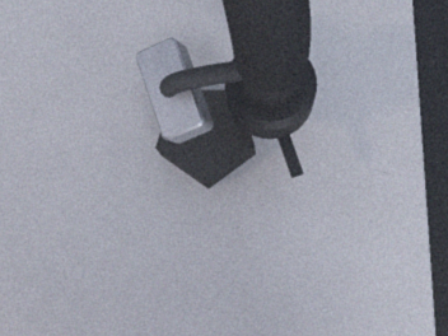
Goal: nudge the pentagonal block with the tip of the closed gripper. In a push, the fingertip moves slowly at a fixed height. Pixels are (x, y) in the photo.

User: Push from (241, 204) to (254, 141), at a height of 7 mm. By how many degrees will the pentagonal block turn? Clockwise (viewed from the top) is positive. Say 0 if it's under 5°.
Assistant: -33
